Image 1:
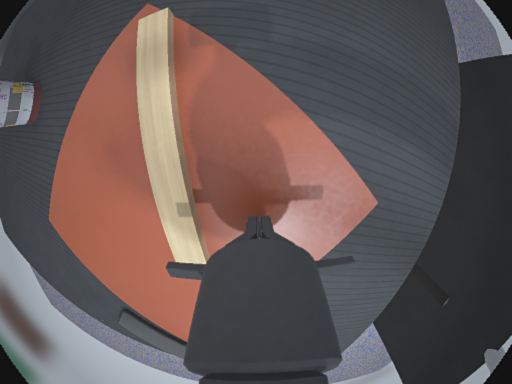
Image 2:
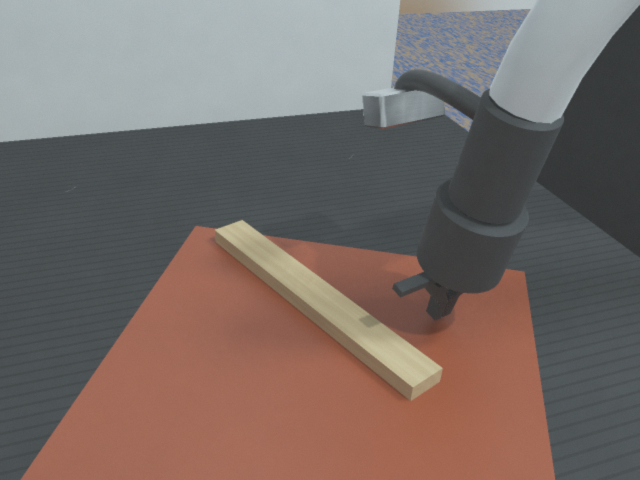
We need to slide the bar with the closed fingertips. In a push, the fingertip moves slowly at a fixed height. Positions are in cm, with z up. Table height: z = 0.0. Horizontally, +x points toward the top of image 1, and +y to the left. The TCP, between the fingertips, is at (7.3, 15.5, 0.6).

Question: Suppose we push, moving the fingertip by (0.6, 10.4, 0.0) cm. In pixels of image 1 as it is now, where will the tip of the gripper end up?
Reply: (137, 211)

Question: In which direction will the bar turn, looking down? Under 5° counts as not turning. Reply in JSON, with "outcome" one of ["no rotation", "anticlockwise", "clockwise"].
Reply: {"outcome": "clockwise"}

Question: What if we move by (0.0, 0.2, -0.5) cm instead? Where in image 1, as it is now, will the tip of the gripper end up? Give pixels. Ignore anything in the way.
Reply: (256, 219)
